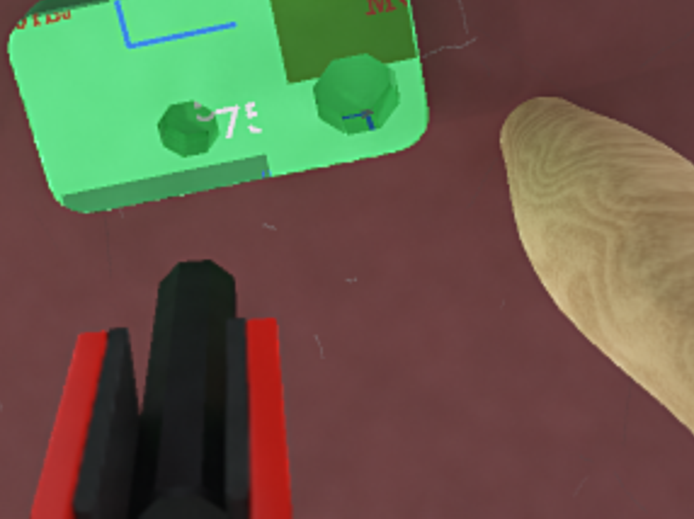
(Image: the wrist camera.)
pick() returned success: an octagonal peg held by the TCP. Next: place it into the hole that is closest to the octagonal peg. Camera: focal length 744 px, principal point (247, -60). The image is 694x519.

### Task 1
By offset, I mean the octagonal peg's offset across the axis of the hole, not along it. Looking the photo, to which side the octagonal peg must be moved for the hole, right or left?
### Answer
Left
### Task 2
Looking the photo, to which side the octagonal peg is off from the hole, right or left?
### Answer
Right
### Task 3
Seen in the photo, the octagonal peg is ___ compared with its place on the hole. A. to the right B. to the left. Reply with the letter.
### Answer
A
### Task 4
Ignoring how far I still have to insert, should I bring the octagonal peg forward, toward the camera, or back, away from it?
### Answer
I should bring it back.
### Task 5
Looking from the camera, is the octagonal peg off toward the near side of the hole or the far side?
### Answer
Near side
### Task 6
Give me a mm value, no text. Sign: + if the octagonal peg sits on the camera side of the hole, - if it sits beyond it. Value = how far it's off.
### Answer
1
